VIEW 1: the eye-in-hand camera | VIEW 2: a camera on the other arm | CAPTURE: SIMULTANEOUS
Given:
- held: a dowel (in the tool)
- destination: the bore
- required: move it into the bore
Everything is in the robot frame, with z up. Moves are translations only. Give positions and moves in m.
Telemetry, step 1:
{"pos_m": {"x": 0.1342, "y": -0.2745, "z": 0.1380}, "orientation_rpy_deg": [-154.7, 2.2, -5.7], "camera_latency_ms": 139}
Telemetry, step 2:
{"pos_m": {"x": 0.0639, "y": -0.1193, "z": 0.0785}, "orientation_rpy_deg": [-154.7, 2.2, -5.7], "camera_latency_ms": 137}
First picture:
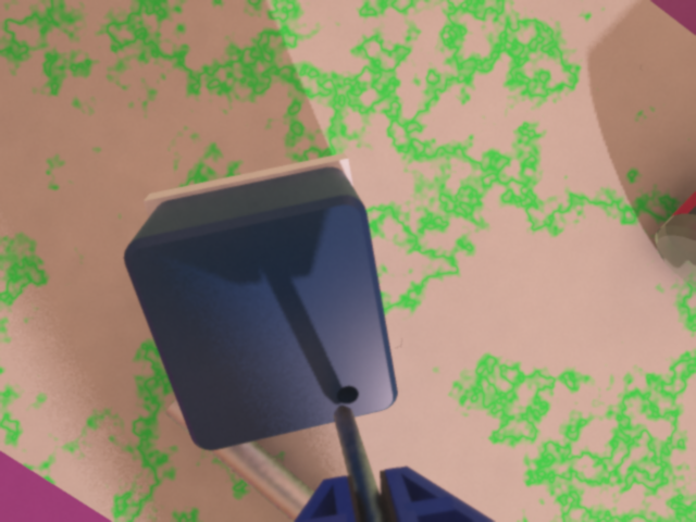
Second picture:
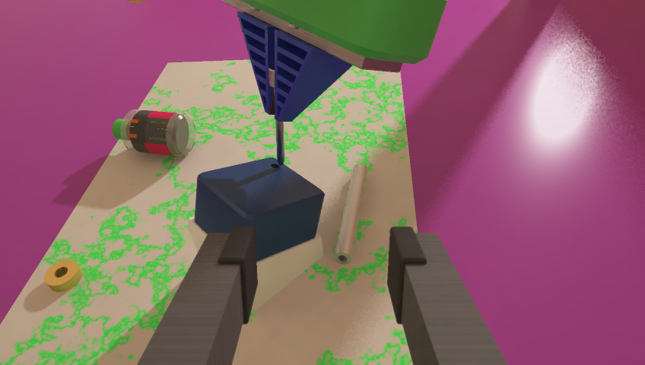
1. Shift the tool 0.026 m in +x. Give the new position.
{"x": 0.0899, "y": -0.1193, "z": 0.0785}
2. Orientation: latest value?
[-154.7, 2.2, -5.7]
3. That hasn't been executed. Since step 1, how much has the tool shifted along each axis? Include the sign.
{"x": -0.0703, "y": 0.1552, "z": -0.0595}
